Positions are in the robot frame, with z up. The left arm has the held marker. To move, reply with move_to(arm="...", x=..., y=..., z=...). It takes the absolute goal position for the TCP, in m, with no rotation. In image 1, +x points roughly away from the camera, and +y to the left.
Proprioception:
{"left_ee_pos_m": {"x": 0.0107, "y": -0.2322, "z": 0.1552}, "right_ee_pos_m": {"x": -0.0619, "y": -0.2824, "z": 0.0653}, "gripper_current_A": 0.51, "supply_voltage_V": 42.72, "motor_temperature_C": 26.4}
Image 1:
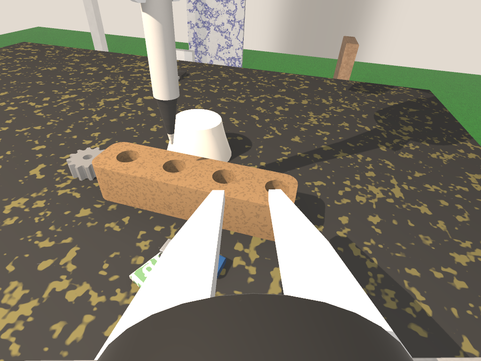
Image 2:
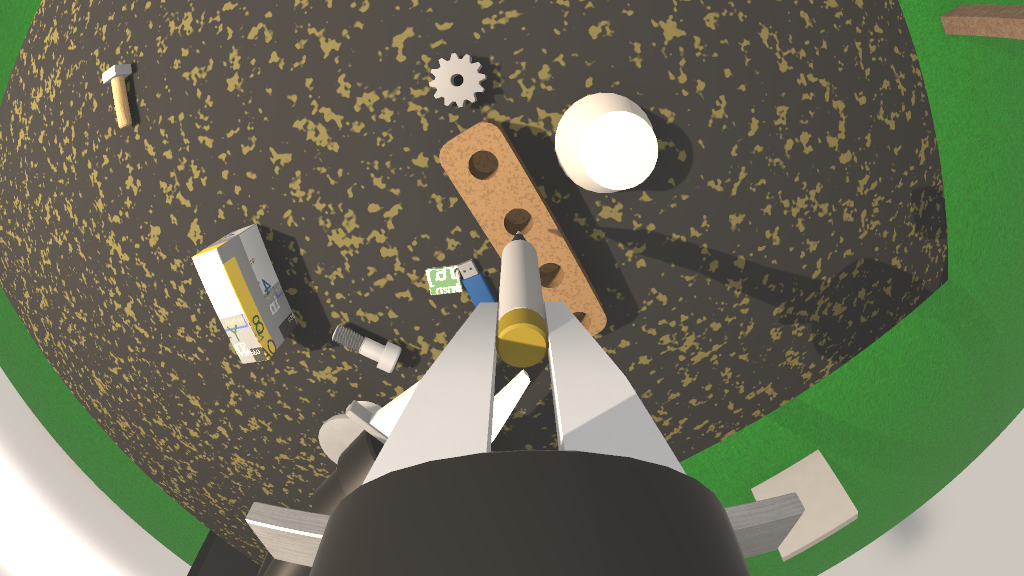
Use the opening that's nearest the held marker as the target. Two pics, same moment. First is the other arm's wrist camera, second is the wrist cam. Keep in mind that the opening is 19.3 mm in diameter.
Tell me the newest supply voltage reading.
42.72 V
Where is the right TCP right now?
{"x": -0.0619, "y": -0.2824, "z": 0.0653}
